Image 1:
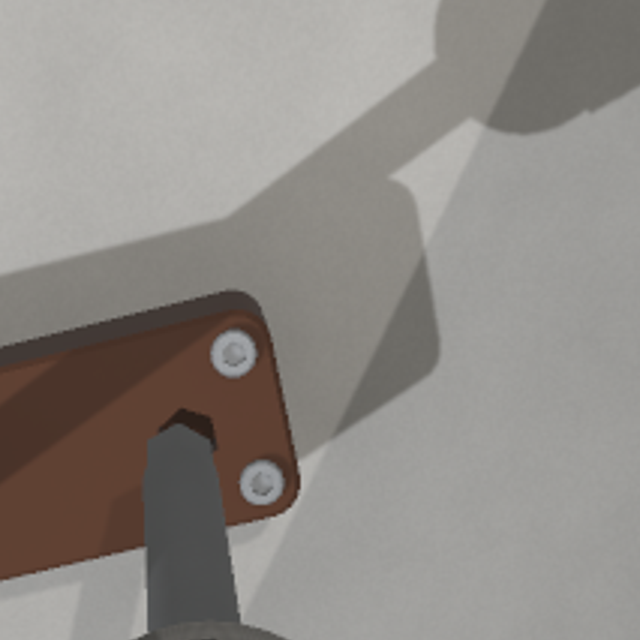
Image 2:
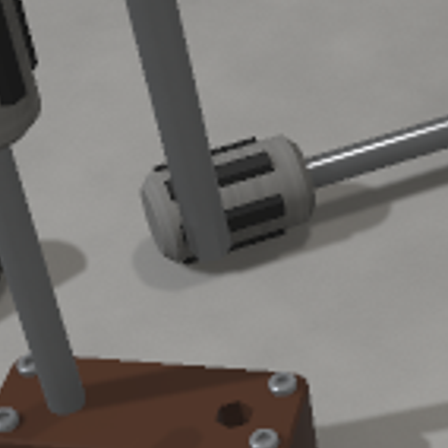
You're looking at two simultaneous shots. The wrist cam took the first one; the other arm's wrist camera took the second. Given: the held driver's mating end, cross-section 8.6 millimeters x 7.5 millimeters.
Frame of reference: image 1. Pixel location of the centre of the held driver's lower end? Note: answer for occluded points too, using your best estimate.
(178, 457)

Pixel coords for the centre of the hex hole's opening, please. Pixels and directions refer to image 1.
(187, 439)

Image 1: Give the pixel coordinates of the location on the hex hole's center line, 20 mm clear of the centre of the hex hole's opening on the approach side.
(187, 466)

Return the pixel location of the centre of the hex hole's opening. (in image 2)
(234, 414)

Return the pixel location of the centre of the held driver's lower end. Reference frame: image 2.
(211, 249)

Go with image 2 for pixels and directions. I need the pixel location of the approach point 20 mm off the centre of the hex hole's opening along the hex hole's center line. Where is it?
(220, 345)

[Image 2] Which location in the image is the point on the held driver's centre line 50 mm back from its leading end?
(160, 39)

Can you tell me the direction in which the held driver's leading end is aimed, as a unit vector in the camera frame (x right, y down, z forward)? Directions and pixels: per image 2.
[0.07, 0.57, 0.82]

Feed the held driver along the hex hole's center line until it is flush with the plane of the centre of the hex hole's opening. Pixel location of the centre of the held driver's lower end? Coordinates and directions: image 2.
(240, 398)

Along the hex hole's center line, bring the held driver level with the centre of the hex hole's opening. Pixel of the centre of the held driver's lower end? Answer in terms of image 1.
(179, 402)

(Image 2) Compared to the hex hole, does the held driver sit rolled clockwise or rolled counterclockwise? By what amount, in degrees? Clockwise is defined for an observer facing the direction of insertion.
clockwise, 14°

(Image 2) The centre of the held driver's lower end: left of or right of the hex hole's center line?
right

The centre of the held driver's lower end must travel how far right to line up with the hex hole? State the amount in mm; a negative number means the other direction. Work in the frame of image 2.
-1.9

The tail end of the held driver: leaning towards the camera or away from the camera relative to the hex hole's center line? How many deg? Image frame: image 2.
towards, 6°

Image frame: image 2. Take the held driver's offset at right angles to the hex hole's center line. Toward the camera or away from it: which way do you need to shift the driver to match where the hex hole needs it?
Toward
